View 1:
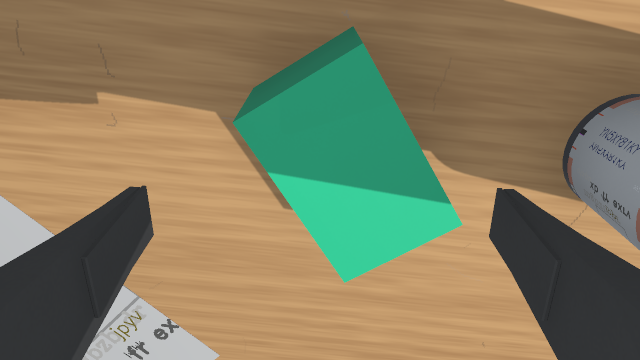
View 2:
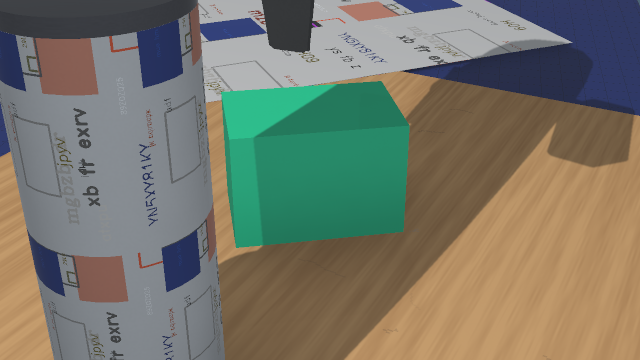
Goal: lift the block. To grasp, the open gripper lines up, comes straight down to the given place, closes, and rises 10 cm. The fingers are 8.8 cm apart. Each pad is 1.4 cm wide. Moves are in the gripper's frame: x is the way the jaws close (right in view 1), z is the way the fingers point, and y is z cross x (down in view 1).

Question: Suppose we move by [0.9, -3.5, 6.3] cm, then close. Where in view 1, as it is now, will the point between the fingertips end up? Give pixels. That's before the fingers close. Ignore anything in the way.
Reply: [346, 40]

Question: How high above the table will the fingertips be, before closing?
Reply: 2.6 cm

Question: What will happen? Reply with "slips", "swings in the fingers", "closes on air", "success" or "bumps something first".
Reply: slips

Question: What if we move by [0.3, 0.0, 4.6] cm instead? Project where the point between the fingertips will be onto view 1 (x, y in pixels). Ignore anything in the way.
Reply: [331, 151]

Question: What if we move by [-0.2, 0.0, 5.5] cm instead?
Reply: [315, 142]

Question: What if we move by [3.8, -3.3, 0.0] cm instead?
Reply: [485, 85]

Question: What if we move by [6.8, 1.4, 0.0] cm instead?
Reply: [575, 259]

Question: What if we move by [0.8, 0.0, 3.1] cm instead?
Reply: [347, 166]

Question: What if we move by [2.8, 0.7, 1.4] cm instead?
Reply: [417, 213]

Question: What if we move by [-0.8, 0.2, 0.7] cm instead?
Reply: [290, 206]

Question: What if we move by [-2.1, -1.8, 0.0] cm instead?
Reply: [233, 145]
